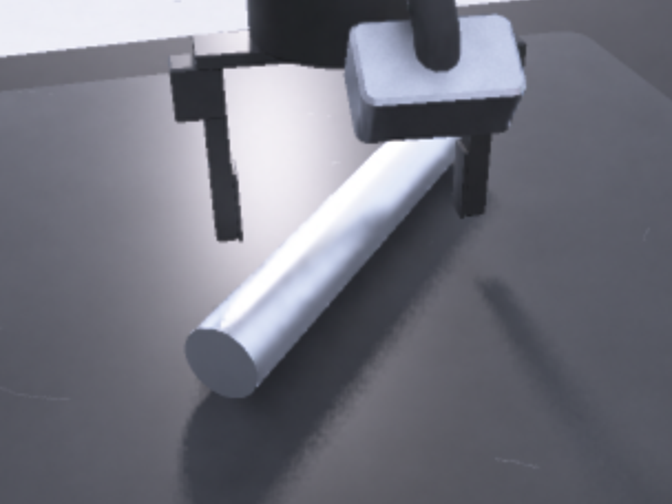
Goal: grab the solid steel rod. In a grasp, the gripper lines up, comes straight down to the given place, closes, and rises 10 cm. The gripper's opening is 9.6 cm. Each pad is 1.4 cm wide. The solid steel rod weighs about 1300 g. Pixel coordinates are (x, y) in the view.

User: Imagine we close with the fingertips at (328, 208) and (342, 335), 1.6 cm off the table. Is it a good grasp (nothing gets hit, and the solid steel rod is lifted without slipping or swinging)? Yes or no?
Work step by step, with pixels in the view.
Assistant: Way in: a finger hits the solid steel rod at (342, 186).
Answer: No
